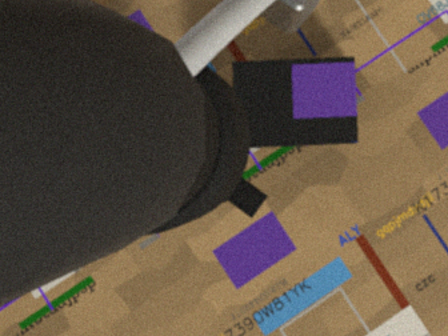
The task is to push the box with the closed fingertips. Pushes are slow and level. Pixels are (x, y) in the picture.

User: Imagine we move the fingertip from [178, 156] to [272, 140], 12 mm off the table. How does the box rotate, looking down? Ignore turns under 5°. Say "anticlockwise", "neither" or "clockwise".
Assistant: anticlockwise
